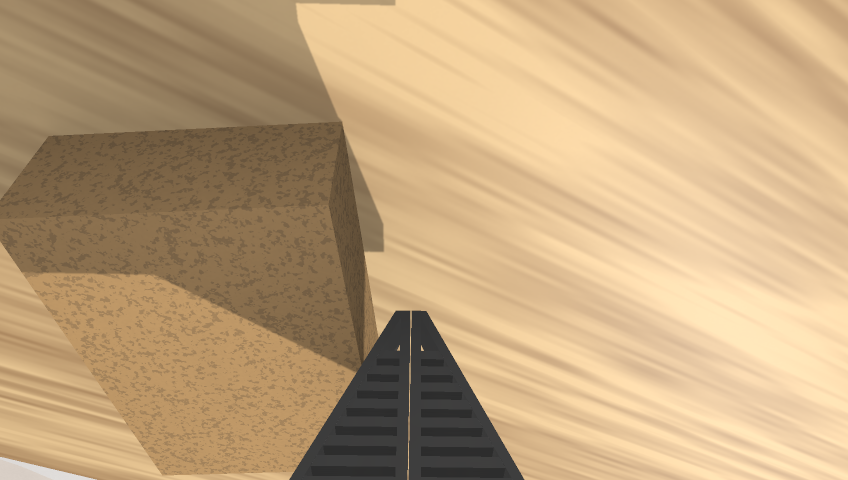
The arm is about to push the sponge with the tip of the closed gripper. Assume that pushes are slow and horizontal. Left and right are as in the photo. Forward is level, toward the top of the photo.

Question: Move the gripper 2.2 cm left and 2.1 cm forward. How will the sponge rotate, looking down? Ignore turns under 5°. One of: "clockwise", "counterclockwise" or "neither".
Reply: counterclockwise

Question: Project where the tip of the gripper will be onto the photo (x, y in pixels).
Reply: (304, 260)

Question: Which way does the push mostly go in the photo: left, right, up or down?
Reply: left

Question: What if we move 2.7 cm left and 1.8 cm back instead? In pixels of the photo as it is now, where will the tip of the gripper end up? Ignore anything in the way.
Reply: (306, 369)

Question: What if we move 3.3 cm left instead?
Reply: (268, 321)
